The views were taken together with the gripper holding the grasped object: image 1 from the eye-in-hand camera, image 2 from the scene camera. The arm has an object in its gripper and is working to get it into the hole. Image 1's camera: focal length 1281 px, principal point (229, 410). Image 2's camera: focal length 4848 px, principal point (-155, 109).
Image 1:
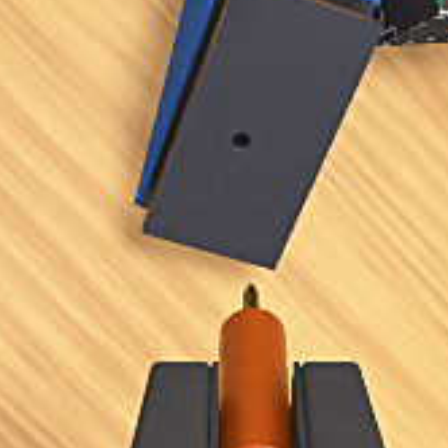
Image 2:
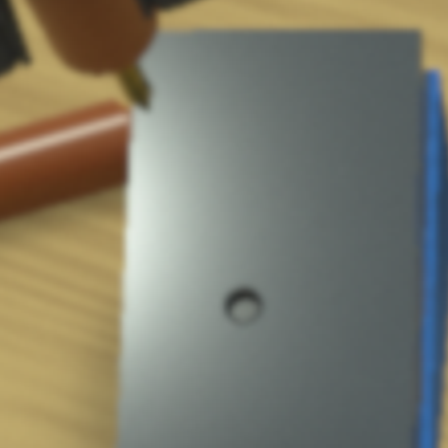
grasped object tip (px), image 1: (250, 283)
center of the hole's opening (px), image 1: (241, 142)
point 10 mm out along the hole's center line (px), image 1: (246, 165)
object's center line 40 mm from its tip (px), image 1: (255, 417)
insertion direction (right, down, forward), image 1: [-0.09, -0.61, 0.79]
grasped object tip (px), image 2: (148, 110)
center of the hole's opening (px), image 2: (243, 305)
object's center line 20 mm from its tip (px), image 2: (97, 13)
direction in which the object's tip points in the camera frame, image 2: [0.28, 0.42, 0.86]
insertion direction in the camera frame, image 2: [0.17, 0.38, 0.91]
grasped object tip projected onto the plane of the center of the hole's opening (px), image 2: (208, 308)
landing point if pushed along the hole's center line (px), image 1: (224, 138)

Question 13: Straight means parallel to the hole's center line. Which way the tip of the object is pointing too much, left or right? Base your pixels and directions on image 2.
It points too much to the right.

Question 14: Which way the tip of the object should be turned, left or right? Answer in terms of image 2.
It should be turned to the left.

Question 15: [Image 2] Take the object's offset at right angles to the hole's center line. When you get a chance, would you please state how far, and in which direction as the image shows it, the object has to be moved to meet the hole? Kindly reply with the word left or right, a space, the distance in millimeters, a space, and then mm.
right 3.4 mm

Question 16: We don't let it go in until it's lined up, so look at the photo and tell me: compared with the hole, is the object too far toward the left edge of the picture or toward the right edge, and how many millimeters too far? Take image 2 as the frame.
Toward the left edge, 3.4 mm

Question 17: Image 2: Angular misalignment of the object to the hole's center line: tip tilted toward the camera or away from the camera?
toward

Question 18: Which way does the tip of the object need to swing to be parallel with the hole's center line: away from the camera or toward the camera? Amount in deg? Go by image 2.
away, 5°
